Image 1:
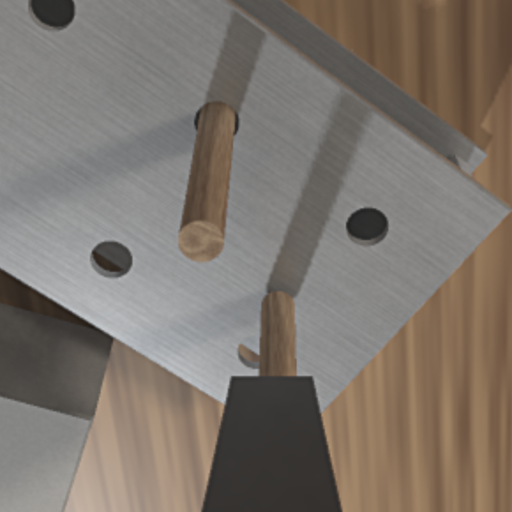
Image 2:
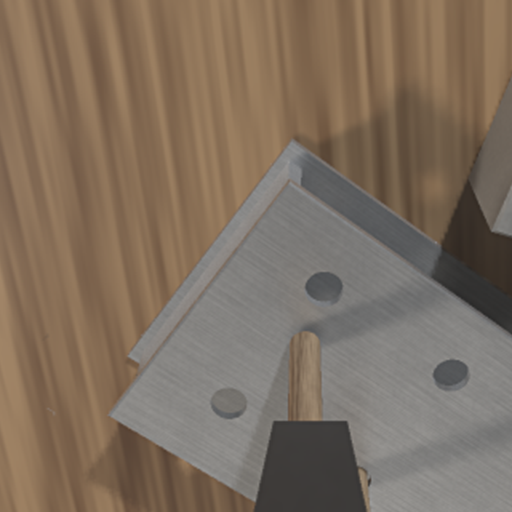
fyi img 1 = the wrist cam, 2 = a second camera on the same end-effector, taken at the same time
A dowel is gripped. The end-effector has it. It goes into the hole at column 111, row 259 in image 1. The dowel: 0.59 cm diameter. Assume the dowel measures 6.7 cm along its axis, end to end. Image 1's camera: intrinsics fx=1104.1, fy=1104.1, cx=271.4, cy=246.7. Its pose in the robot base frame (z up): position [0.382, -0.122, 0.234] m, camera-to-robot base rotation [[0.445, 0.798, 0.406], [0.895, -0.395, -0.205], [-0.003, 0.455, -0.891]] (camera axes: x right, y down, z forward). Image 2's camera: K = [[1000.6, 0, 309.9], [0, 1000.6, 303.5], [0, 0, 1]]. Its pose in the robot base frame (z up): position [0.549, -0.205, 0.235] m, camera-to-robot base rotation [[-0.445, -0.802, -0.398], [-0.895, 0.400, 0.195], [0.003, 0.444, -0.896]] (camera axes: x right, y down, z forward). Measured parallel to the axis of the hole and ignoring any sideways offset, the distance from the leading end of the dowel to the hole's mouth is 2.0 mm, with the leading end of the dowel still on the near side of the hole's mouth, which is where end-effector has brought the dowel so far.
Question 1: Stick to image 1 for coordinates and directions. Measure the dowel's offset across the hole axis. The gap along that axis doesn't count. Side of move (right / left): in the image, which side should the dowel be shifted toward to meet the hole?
Left
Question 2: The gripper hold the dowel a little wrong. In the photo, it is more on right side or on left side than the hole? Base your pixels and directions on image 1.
Right side
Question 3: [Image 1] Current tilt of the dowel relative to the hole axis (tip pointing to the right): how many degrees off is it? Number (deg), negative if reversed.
0
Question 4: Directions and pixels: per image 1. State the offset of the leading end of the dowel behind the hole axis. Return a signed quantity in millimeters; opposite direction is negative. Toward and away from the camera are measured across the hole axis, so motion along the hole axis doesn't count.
3.7
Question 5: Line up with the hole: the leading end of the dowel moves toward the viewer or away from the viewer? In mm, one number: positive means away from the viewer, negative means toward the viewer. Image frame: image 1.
-3.7
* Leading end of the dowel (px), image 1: [277, 306]
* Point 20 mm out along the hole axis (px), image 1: [94, 319]
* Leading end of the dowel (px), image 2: [304, 344]
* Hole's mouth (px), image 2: [451, 375]
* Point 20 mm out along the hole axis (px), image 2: [466, 433]
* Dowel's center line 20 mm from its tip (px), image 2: [305, 403]
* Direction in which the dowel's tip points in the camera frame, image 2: [-0.01, -0.47, 0.88]
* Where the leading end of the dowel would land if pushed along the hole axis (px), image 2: [304, 339]
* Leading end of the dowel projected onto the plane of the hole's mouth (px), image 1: [277, 300]
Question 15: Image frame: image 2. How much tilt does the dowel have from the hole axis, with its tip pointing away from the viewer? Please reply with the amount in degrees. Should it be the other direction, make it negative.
-2
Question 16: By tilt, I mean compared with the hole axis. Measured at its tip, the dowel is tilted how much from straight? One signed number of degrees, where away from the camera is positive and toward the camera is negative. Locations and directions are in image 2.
-2°
